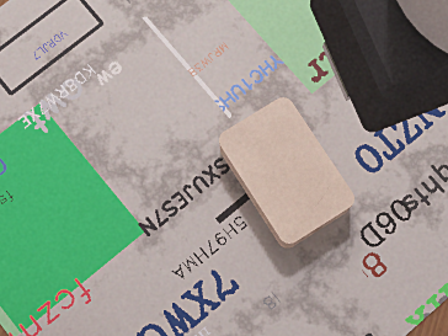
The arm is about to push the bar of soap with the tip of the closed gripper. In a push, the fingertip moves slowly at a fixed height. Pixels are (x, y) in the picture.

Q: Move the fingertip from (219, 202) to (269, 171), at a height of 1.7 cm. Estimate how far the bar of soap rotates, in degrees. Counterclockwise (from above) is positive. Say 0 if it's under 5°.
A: -13
